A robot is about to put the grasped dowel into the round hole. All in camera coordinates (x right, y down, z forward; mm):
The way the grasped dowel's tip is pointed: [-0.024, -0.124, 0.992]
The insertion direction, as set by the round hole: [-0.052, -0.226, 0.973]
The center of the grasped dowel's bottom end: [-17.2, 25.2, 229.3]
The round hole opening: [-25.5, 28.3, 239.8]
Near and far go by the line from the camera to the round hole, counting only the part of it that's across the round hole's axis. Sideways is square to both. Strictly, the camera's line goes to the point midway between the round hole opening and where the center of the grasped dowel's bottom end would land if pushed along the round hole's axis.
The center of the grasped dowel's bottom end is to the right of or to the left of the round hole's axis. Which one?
Right
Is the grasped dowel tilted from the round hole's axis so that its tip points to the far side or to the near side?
Far side
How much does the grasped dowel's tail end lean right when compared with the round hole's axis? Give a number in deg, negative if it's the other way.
-2.3
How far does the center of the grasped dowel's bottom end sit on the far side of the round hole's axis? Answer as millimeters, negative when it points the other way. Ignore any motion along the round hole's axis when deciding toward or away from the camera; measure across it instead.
-6.3
